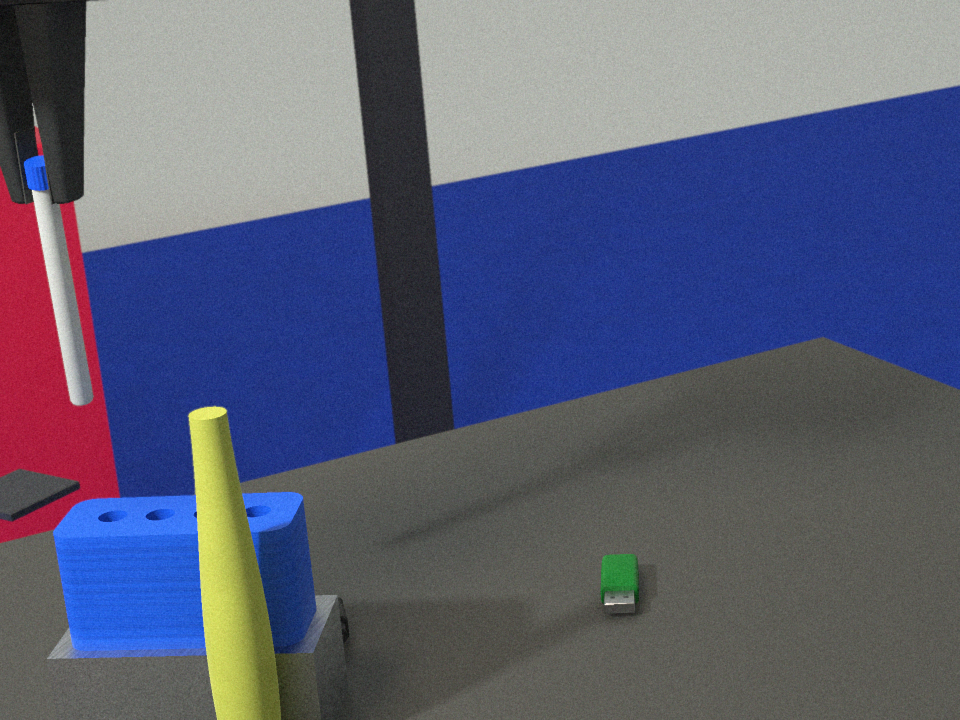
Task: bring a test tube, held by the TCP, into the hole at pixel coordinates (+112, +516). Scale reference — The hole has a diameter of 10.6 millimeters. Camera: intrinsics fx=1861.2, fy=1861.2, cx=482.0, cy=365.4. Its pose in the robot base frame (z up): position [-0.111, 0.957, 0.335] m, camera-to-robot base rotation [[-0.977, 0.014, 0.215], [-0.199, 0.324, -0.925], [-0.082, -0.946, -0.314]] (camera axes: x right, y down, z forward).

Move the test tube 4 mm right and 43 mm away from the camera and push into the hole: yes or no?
No. That move goes the wrong way. Swing the test tube's upper end 10.9° away from the camera, pivoting on its tip. Shift the test tube 4 mm right and 43 mm toward the camera. Then guide it straight in.
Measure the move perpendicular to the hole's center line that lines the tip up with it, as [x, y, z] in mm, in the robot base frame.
[-22.7, 37.2, 0.0]
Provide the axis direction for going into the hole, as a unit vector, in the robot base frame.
[0.00, 0.00, -1.00]
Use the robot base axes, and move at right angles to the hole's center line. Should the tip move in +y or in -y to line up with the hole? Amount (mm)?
+y, 37 mm
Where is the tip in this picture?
(82, 400)
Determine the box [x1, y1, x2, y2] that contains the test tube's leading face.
[72, 395, 92, 405]
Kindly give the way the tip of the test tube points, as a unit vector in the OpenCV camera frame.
[0.05, 0.87, 0.49]
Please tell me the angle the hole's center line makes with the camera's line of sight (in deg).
68.6°
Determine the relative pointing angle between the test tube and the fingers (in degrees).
13.1°
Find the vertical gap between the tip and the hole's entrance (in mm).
31 mm
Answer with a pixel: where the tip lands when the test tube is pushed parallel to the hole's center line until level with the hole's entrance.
(94, 477)
